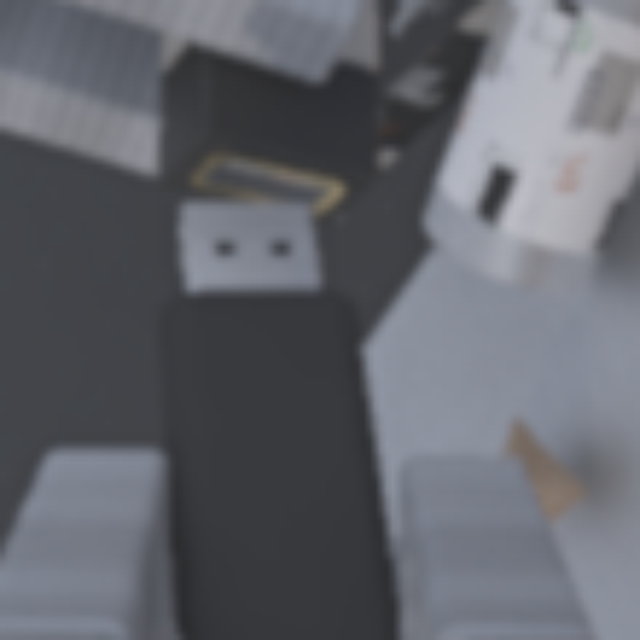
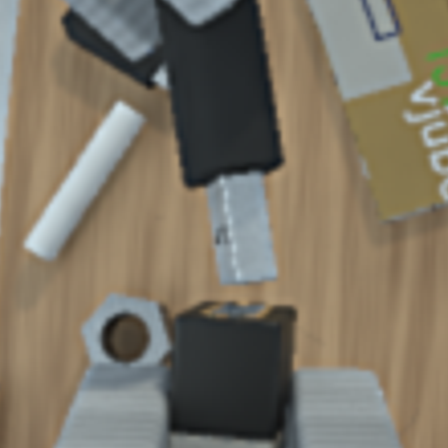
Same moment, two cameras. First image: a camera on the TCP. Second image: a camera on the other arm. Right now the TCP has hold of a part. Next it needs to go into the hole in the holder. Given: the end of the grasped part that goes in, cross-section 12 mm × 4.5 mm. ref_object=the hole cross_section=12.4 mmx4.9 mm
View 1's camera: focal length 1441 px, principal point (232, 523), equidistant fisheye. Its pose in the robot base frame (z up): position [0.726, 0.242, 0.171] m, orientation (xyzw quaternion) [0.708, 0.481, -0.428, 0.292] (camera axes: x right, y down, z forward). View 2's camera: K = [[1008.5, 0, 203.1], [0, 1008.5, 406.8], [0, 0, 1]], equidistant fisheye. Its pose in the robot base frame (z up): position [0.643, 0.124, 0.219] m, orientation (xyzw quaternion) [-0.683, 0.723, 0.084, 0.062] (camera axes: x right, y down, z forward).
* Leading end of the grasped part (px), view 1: (244, 215)
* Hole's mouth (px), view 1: (268, 184)
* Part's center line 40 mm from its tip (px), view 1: (285, 597)
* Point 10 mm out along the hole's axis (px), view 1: (266, 276)
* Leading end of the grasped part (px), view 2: (247, 282)
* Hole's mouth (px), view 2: (239, 310)
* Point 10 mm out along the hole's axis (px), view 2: (244, 223)
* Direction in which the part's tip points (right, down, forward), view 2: [0.15, 0.98, 0.14]
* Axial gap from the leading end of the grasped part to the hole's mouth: 3 mm
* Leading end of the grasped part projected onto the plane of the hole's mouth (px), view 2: (246, 312)
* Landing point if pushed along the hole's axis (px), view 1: (245, 184)
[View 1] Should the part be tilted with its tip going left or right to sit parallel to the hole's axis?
Right
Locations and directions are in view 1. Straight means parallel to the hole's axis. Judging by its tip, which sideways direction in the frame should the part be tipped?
Right
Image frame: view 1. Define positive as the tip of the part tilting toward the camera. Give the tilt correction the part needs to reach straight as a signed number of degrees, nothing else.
10
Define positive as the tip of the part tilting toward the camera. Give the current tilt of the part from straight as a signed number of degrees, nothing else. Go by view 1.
-10
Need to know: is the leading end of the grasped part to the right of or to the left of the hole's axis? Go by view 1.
Left
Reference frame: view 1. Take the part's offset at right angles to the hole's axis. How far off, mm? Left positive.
2 mm
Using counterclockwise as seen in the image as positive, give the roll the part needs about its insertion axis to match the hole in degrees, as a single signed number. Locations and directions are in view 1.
-19
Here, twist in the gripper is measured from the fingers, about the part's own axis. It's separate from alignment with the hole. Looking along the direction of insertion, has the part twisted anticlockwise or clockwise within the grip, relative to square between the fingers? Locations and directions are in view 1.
clockwise
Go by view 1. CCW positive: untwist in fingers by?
+7°
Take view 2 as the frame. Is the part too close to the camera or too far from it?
Too close
